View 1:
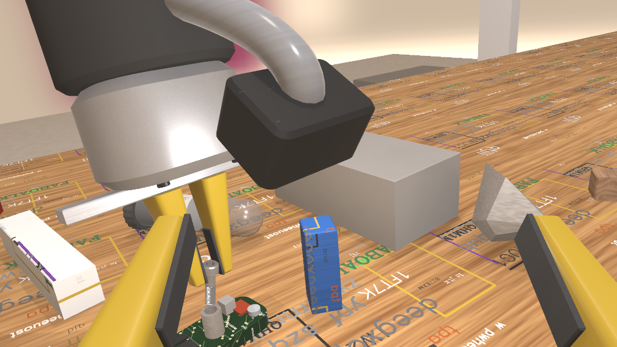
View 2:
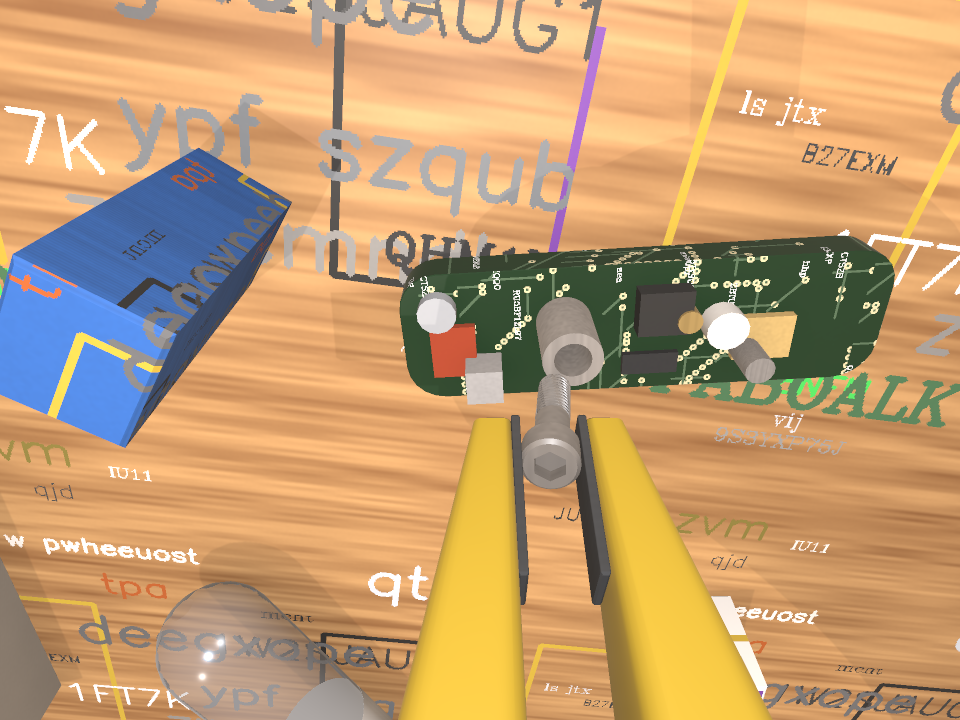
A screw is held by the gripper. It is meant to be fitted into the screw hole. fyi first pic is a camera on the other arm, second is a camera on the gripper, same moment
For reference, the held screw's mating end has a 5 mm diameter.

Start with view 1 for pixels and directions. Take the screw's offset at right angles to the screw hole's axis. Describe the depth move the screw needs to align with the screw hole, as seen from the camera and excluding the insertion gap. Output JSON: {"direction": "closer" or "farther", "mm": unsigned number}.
{"direction": "closer", "mm": 5.2}
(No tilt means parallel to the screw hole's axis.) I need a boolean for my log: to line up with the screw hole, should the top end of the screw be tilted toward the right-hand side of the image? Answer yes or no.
no
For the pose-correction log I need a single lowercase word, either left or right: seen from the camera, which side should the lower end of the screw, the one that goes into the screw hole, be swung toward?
right
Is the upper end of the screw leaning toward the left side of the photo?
No
